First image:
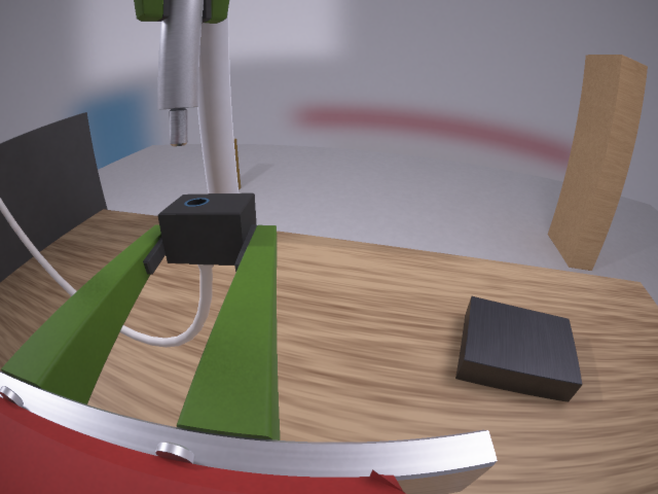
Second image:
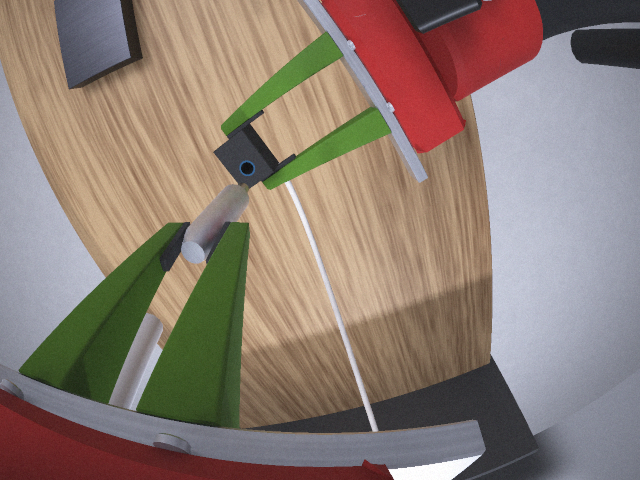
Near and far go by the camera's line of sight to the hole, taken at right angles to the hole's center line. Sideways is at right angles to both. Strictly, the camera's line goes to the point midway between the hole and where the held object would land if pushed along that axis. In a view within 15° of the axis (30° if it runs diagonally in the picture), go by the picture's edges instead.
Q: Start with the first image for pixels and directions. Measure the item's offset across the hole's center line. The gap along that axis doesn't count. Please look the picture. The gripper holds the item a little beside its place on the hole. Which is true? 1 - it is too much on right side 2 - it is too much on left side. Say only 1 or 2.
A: 2
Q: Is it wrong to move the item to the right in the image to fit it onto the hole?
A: No
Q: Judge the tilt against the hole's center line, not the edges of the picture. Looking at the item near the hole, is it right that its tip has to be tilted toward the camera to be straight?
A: No
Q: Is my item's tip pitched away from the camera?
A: No.
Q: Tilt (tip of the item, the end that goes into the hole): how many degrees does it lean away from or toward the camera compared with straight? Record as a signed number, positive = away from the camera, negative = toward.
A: -2°
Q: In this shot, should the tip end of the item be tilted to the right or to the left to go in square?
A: It should be tilted to the right.
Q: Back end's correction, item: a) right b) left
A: b
